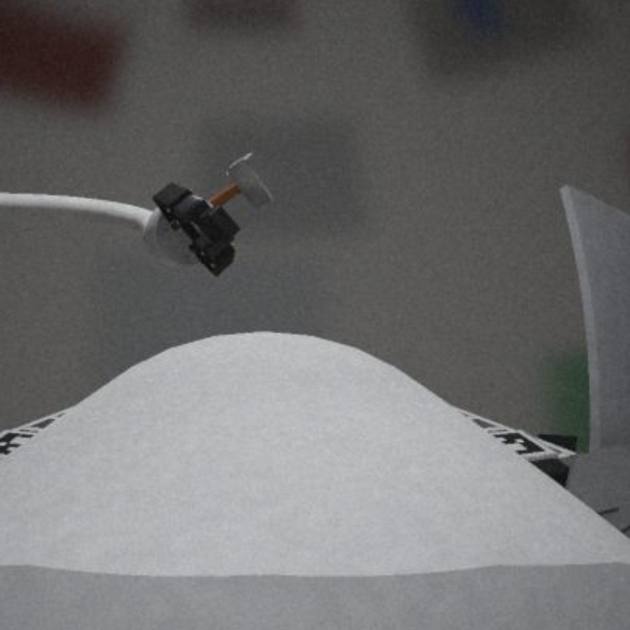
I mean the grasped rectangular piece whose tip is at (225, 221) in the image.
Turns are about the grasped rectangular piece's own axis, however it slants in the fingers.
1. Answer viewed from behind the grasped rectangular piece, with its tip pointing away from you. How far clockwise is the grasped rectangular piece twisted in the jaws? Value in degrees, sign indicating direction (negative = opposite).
4
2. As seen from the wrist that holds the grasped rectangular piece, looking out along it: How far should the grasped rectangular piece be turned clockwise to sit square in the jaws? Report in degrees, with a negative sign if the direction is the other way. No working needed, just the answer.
-4
